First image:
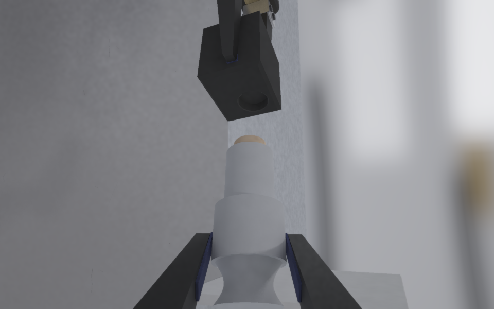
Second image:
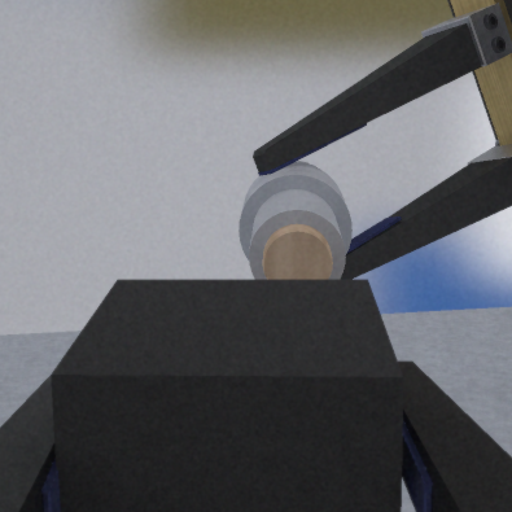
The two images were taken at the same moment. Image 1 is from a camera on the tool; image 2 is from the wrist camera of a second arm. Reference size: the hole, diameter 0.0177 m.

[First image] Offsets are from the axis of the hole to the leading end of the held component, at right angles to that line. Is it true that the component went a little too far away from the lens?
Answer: No
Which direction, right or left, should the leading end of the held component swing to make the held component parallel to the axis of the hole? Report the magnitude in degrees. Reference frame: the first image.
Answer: 0°
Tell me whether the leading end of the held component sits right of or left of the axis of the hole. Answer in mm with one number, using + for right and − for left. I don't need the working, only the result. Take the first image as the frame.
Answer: -1.6
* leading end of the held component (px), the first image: (249, 143)
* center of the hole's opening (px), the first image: (253, 101)
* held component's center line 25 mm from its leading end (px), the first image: (249, 191)
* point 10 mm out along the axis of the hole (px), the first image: (253, 115)
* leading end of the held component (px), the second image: (297, 264)
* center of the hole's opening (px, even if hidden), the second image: (206, 351)
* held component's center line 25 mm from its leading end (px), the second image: (295, 237)
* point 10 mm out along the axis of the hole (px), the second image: (211, 331)
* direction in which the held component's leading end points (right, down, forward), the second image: [-0.06, 0.16, -0.98]
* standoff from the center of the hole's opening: 41.1 mm
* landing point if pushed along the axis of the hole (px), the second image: (302, 327)
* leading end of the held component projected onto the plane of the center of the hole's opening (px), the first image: (250, 80)
